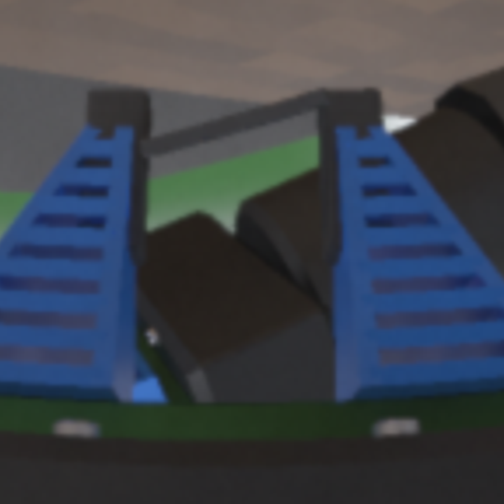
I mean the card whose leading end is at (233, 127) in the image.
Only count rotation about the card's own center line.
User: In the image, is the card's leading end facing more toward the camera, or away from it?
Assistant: away
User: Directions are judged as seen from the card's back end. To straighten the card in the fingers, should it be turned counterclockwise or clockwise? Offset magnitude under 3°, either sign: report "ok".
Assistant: clockwise
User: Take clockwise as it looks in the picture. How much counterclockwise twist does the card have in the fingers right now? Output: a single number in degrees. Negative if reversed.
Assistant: +16
